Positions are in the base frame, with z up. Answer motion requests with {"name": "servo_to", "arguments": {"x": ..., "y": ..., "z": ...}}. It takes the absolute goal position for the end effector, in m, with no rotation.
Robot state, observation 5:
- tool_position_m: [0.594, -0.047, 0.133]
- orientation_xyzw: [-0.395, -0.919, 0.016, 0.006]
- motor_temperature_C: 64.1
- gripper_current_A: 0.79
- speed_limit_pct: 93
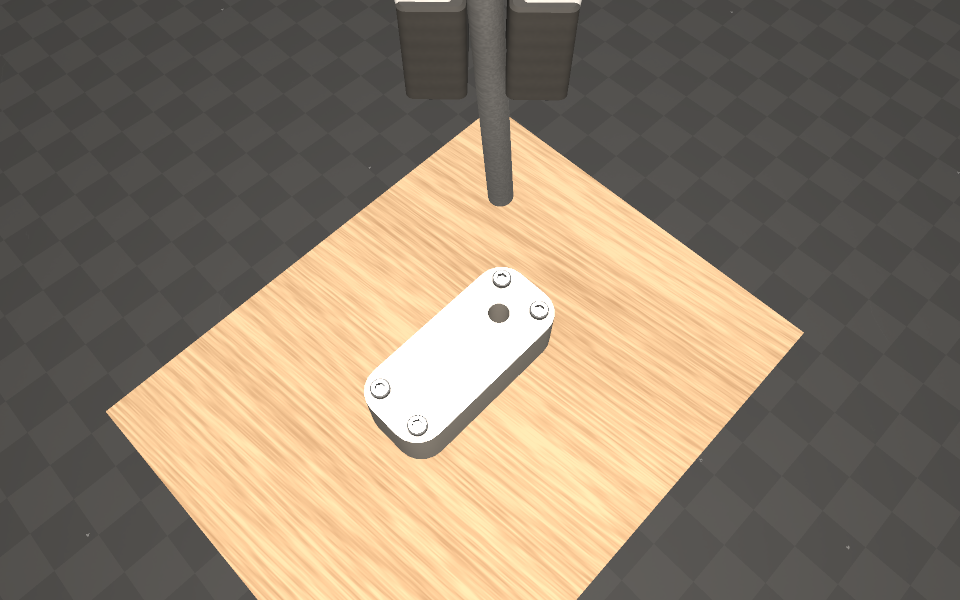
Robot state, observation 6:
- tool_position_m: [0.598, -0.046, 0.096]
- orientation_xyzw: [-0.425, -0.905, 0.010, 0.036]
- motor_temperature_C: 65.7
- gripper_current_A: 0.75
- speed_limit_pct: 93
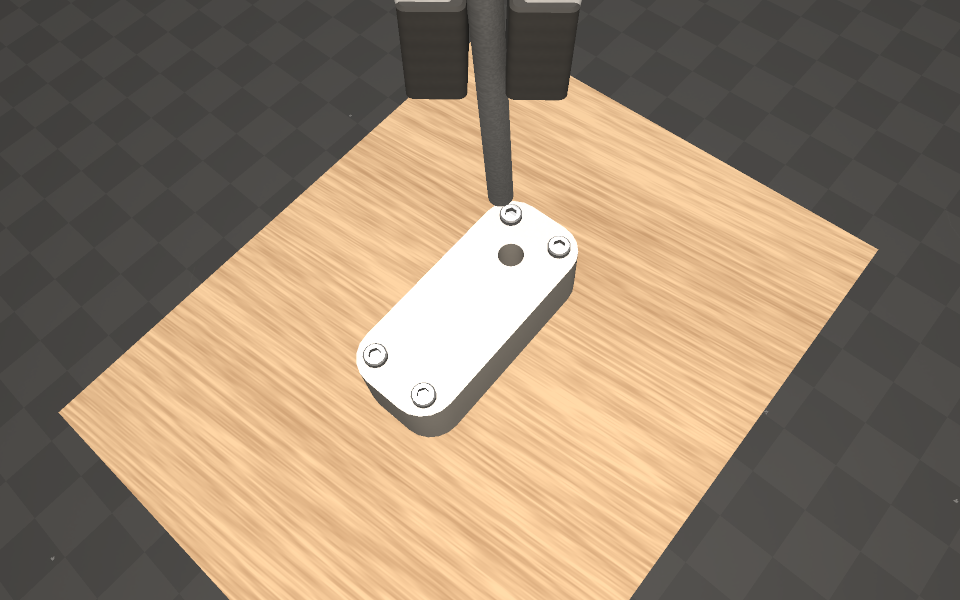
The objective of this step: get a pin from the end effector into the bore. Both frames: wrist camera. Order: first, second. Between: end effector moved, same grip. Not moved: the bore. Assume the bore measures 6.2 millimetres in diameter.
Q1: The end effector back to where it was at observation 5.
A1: {"name": "servo_to", "arguments": {"x": 0.594, "y": -0.047, "z": 0.133}}
